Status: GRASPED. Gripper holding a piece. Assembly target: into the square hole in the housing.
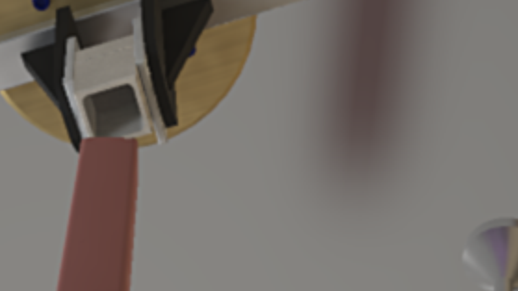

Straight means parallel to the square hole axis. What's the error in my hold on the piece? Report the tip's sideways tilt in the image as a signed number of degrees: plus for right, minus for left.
4°
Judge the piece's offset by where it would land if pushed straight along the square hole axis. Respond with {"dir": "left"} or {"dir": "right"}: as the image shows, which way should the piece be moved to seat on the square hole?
{"dir": "right"}
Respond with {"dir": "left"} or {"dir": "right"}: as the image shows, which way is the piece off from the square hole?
{"dir": "left"}
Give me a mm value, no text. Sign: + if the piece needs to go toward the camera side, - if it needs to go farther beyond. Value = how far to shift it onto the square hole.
-3.3
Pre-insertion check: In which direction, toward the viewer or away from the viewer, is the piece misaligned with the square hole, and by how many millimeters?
Toward the viewer, 3.3 mm
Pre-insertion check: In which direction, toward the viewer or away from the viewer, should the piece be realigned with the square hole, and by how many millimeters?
Away from the viewer, 3.3 mm
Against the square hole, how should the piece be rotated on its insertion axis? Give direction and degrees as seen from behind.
Anticlockwise 16°
